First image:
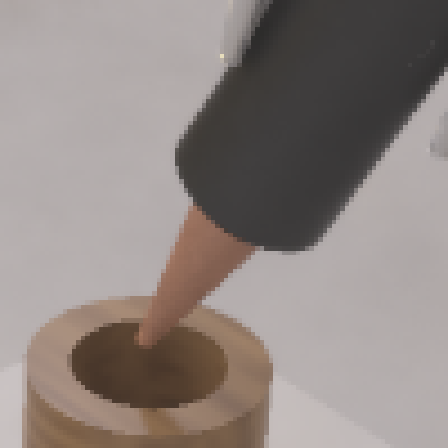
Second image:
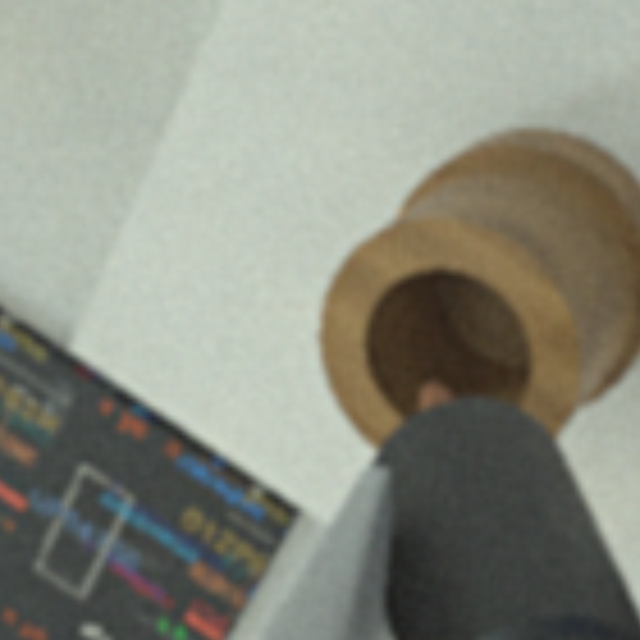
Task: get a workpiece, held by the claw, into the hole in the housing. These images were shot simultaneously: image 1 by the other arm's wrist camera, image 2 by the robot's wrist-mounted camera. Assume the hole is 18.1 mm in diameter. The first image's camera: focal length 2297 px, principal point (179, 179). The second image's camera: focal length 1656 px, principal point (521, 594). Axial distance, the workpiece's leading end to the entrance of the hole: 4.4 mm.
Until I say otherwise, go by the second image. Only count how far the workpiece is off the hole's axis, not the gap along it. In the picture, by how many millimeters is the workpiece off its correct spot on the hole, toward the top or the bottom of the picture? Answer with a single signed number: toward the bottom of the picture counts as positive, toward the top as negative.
+2.4 mm
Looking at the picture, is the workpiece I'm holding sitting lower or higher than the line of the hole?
lower
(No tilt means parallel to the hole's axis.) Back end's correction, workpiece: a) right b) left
b
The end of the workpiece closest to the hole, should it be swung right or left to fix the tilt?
It should be swung right.
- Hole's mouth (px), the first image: (149, 362)
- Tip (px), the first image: (144, 341)
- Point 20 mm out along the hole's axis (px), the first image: (157, 210)
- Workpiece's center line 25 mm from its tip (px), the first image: (252, 187)
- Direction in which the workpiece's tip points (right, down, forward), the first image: [-0.46, 0.69, 0.55]
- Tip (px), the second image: (433, 392)
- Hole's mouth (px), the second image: (447, 355)
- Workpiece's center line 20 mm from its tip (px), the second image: (460, 473)
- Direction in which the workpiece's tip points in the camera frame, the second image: [-0.17, -0.47, 0.87]
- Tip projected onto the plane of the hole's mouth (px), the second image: (447, 377)
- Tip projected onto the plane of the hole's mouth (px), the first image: (142, 374)
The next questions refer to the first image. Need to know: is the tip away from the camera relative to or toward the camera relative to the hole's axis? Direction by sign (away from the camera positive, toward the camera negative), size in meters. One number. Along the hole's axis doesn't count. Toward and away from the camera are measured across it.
-0.0023
